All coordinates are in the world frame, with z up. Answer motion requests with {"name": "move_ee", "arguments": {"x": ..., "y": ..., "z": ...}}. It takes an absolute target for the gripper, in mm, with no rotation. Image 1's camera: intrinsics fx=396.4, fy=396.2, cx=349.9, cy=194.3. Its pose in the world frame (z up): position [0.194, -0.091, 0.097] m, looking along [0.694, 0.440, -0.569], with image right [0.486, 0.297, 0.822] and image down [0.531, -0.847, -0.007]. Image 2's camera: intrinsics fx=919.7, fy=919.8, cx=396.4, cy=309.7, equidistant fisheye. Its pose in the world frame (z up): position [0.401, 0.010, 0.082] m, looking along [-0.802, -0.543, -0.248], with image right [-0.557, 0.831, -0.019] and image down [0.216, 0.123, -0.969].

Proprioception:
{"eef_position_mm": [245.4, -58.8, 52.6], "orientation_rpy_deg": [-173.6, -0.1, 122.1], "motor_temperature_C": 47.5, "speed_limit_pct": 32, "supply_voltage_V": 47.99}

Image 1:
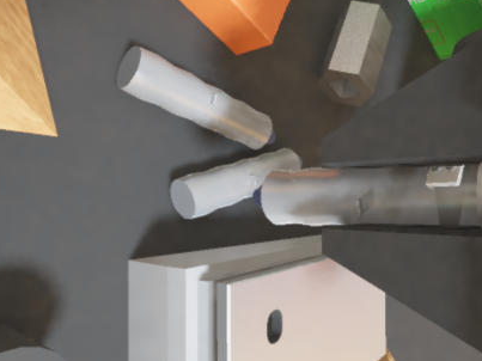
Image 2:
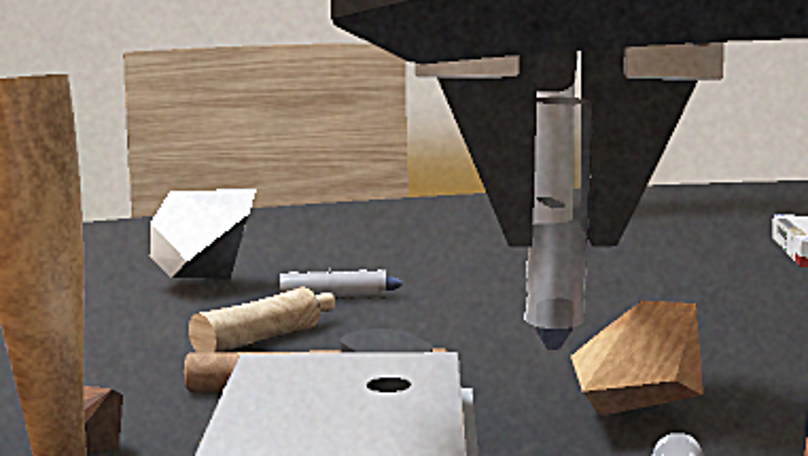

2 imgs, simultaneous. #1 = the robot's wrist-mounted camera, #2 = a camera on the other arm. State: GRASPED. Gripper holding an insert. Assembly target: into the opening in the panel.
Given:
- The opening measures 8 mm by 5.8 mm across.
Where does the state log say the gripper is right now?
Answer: [245.4, -58.8, 52.6]
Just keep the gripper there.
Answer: {"name": "move_ee", "arguments": {"x": 245.4, "y": -58.8, "z": 52.6}}
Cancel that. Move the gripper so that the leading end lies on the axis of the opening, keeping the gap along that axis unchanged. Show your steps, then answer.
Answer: Now at [245.4, -58.8, 52.6]
Move by [25.0, -21.7, -1.1]
x: 245.4 + 25.0 = 270.4
y: -58.8 - 21.7 = -80.5
z: 52.6 - 1.1 = 51.5
Final answer: {"name": "move_ee", "arguments": {"x": 270.4, "y": -80.5, "z": 51.5}}
